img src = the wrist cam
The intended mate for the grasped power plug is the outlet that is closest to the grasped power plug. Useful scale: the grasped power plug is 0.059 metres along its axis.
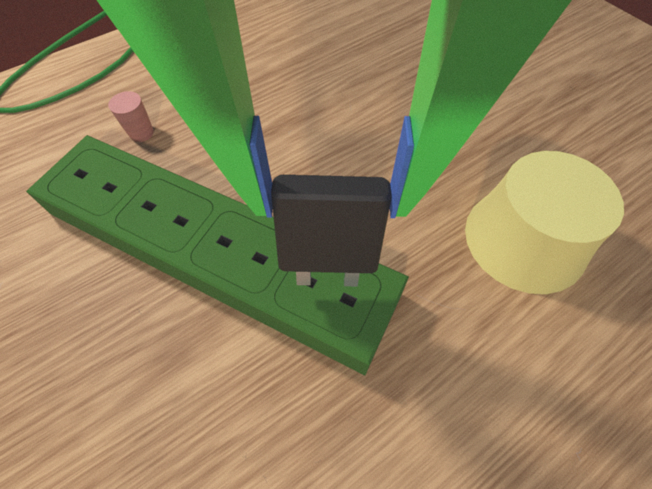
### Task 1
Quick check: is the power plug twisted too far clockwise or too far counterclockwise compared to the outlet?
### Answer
counterclockwise

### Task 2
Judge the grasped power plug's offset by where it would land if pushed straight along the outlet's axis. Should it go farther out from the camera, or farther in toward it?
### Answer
Farther out from the camera, 0.8 mm.

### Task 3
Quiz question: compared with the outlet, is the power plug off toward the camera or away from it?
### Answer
Toward it

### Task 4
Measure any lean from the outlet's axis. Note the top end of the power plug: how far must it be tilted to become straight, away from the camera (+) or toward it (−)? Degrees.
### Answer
-12°

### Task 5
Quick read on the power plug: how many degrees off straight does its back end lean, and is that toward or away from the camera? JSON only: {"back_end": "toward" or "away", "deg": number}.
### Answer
{"back_end": "away", "deg": 12}

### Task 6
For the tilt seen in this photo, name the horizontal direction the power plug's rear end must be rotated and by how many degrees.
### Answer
Left, 2°

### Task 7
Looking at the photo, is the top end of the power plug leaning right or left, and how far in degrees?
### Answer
Right, 2°

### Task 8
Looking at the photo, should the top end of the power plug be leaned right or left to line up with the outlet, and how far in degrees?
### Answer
Left, 2°
